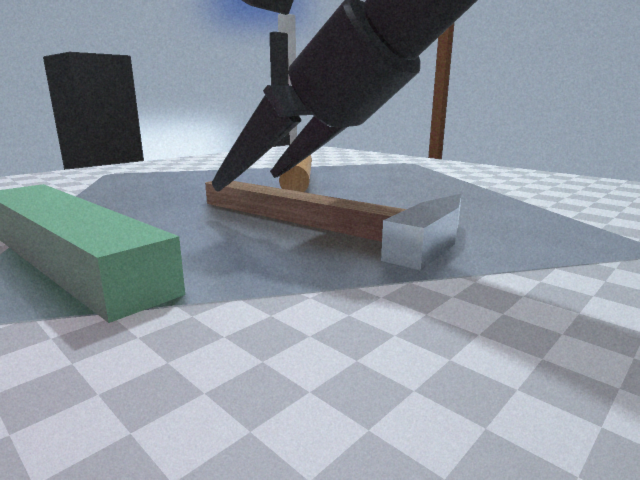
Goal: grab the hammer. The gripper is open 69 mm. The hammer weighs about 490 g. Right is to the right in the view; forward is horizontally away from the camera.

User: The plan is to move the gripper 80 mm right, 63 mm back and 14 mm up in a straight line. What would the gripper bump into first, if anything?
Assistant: Nothing
